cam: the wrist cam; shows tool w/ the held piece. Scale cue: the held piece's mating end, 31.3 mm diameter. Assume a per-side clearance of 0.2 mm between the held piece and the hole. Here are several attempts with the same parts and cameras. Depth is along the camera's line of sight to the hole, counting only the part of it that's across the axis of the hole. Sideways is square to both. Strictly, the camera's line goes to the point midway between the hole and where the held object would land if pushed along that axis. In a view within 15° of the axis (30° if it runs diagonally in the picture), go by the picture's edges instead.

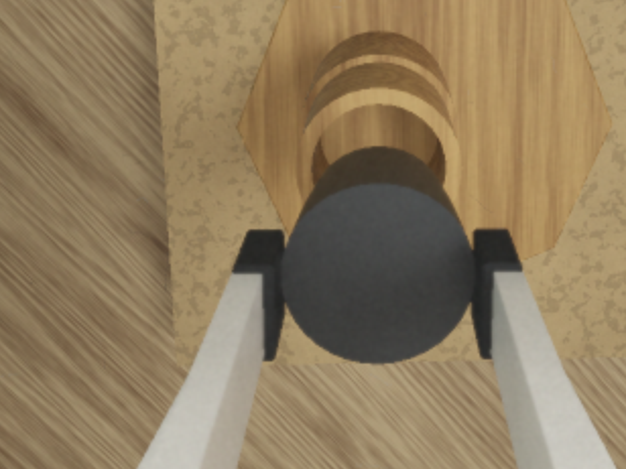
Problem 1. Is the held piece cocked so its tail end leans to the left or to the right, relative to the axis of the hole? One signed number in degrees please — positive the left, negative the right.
0
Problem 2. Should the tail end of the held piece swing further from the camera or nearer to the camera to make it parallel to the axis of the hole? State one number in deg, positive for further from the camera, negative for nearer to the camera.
0
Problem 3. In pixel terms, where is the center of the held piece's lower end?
[378, 211]
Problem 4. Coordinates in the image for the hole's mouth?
[378, 169]
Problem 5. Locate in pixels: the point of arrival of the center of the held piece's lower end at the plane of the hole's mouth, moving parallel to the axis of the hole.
[378, 169]
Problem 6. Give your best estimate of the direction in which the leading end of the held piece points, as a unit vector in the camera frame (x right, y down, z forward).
[-0.04, -0.21, 0.98]

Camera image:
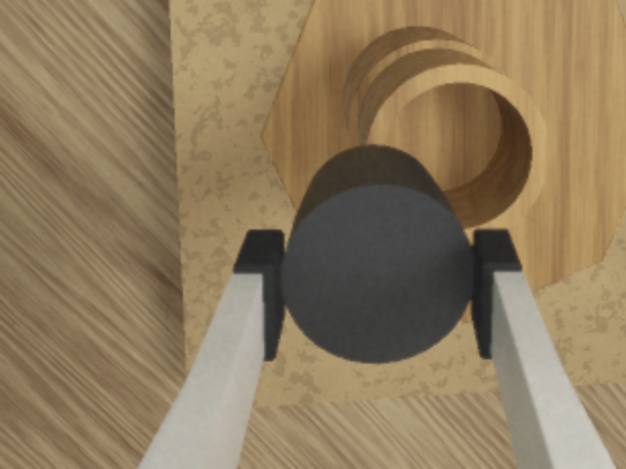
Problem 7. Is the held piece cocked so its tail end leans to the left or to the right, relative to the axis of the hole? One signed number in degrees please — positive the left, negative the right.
+4
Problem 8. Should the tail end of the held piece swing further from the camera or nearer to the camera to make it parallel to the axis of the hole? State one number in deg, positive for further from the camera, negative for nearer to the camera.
-4
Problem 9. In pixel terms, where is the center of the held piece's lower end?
[372, 209]
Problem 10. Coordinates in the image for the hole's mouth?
[458, 156]
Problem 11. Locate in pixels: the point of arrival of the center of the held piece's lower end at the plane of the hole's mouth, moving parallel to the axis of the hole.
[370, 204]
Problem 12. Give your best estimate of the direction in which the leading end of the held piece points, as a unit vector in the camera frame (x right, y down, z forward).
[-0.09, -0.23, 0.97]

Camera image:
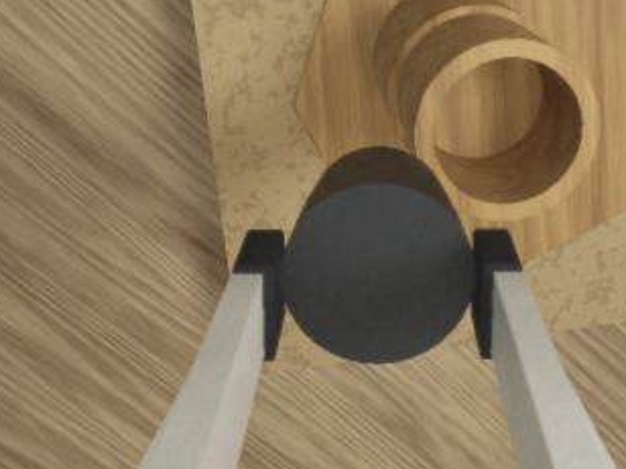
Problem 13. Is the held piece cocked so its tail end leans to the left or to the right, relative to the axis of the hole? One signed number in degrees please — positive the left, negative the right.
+5
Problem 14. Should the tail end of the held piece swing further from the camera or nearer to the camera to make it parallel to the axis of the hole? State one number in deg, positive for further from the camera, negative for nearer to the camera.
+4
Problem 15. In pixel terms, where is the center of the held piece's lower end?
[378, 211]
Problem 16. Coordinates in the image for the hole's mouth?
[508, 132]
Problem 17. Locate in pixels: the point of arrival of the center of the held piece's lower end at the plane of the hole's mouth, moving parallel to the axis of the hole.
[377, 208]
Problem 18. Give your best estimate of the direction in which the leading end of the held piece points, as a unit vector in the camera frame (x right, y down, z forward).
[-0.04, -0.21, 0.98]

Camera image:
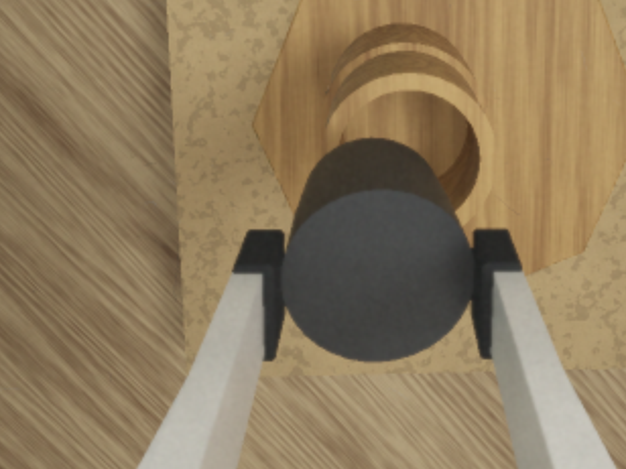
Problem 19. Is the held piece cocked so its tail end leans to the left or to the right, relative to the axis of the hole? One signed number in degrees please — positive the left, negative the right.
-3
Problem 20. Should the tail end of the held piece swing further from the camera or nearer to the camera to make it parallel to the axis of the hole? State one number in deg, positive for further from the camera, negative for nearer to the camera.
-7
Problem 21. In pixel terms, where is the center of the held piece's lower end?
[371, 201]
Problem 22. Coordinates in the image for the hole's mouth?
[408, 160]
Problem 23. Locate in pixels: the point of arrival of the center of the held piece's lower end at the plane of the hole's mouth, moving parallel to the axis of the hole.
[372, 178]
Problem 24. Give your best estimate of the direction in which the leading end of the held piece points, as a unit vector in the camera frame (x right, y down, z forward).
[-0.09, -0.30, 0.95]

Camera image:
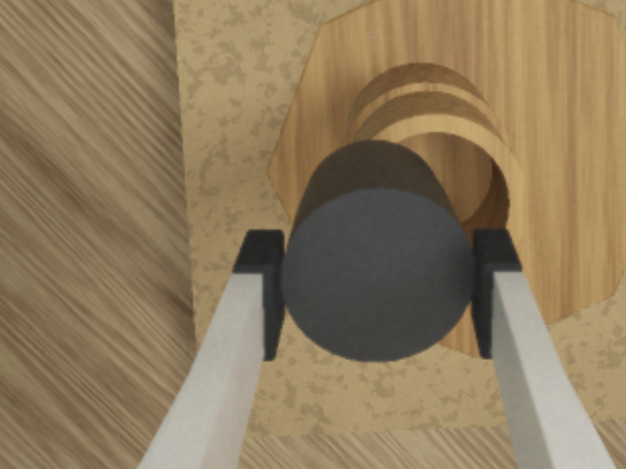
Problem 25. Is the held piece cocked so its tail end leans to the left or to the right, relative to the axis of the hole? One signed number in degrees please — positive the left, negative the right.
-2
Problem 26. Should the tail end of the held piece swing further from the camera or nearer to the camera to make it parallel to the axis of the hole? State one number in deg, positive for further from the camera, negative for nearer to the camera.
-8
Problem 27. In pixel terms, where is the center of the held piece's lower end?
[372, 204]
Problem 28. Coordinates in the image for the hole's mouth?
[434, 205]
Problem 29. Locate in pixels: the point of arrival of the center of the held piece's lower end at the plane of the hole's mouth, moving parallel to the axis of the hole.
[373, 197]
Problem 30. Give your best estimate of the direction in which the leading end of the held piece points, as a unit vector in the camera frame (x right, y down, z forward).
[-0.08, -0.27, 0.96]

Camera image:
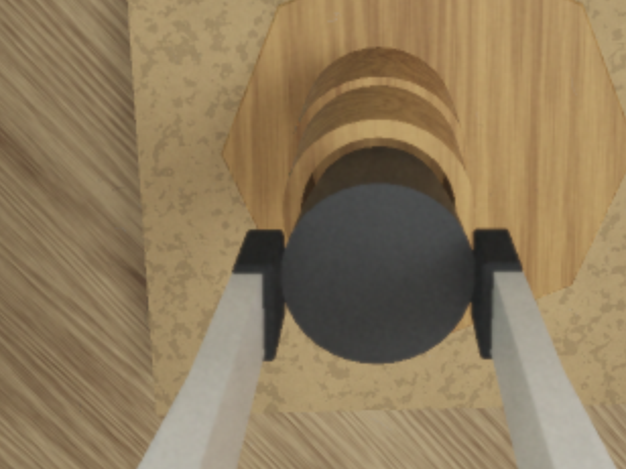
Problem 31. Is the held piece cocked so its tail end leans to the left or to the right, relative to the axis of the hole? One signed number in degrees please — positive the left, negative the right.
0
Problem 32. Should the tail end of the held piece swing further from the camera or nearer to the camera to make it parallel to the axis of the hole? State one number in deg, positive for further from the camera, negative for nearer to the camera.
0
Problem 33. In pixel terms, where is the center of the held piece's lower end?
[378, 211]
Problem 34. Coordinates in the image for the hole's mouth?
[378, 212]
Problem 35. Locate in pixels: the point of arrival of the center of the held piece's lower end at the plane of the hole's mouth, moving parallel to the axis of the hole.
[378, 211]
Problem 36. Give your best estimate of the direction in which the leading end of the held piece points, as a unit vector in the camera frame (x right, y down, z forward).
[-0.04, -0.21, 0.98]
